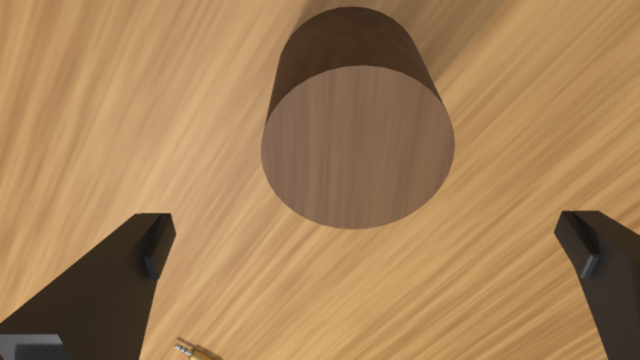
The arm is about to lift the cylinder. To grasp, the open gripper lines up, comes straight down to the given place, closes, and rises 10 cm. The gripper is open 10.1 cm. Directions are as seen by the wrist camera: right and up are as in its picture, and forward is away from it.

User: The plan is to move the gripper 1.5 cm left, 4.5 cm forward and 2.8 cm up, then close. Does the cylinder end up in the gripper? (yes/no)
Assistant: yes
